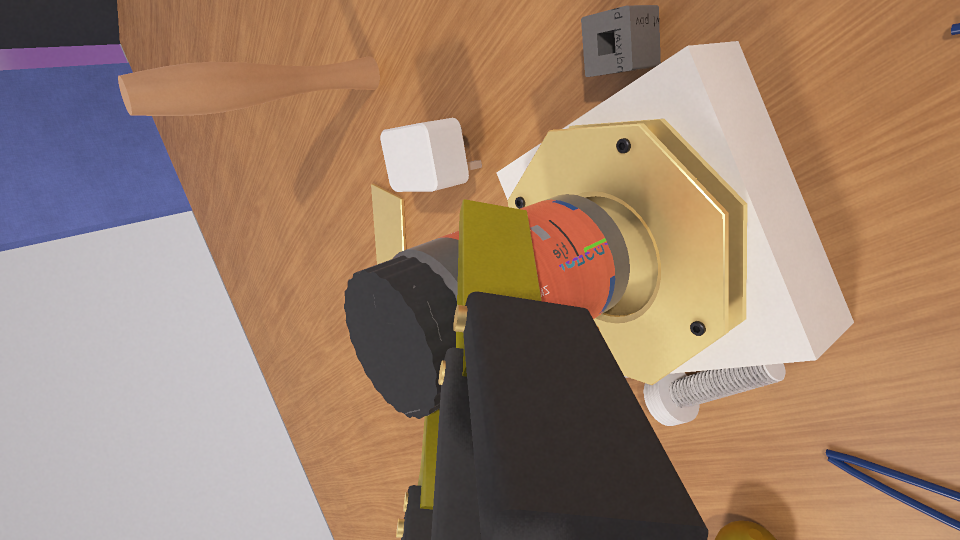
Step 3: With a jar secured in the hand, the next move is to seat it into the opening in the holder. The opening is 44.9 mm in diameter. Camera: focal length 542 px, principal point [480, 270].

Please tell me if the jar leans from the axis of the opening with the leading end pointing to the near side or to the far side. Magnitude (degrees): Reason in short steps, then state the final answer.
Leading end at [578, 253]
50 mm back along its center line: [470, 305]
If it were straight, that would be at [466, 301]
The difference has a component of 2.5 px to the near side
At about 1.94 px/mm, that's 2.5 / 1.94 = 1.3 mm
Its rear end leans asin(1.3 / 50) = 1° that way, so its leading end points to the far side
Final answer: Far side, 1°

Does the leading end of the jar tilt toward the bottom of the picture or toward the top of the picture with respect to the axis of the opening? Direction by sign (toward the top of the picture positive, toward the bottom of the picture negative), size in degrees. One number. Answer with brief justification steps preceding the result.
Leading end at [578, 253]
50 mm back along its center line: [470, 305]
If it were straight, that would be at [466, 301]
The difference has a component of 5.3 px toward the bottom of the picture
At about 3.51 px/mm, that's 5.3 / 3.51 = 1.5 mm
Its rear end leans asin(1.5 / 50) = 2° that way, so its leading end points toward the top of the picture
Final answer: 2

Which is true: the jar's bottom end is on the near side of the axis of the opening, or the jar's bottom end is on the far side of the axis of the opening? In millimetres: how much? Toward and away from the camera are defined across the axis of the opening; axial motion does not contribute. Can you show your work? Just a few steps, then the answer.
Leading end at [578, 253], opening at [600, 258]
Gap along the axis ≈ 11.6 mm
Pushed straight in, it lands at [600, 244]
Its miss has a component of 5.9 px to the near side
Scale that way ≈ 2.15 px/mm
Offset = 5.9 / 2.15 = 2.7 mm
Final answer: Near side, 2.7 mm

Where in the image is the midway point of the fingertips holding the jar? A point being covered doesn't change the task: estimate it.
[474, 276]

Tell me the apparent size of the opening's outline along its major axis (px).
126 px

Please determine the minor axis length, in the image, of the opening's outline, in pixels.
95 px

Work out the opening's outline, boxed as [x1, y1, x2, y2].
[553, 197, 655, 318]

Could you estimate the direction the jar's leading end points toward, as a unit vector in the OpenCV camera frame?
[0.73, -0.31, 0.61]
